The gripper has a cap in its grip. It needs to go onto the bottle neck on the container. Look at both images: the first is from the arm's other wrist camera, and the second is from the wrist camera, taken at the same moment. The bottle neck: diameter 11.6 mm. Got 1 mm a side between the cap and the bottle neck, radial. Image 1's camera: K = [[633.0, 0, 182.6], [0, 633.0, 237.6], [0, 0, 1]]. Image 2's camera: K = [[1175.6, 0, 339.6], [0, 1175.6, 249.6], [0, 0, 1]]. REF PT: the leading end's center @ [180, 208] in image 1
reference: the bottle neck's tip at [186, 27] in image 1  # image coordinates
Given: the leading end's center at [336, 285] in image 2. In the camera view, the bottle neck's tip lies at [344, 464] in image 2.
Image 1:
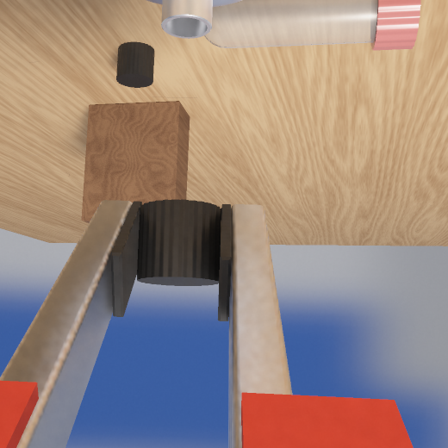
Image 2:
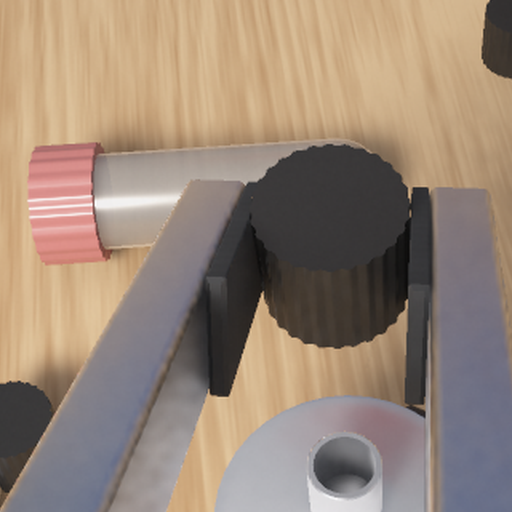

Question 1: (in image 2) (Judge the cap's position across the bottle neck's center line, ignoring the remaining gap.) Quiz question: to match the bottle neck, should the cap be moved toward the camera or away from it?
Toward it
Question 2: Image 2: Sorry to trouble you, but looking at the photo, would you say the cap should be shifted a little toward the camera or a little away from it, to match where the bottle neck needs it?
toward
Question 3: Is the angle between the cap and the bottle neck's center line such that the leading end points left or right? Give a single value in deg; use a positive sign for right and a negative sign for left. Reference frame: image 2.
1
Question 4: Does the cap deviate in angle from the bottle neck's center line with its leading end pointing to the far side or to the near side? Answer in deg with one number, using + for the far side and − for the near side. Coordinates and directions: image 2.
2
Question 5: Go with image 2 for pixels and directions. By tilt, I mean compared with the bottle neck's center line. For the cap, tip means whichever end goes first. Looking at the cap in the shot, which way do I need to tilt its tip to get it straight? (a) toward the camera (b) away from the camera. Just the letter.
a
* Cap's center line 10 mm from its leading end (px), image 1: [179, 252]
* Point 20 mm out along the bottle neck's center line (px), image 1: [182, 111]
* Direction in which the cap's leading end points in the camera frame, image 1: [0.03, -0.98, 0.18]
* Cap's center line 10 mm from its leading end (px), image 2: [332, 238]
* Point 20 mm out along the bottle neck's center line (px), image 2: [341, 397]
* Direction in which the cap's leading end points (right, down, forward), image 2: [0.04, 0.58, 0.81]
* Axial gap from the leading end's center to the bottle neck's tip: 41 mm
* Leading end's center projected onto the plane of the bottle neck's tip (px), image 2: [344, 444]
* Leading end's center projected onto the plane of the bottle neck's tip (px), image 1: [188, 34]
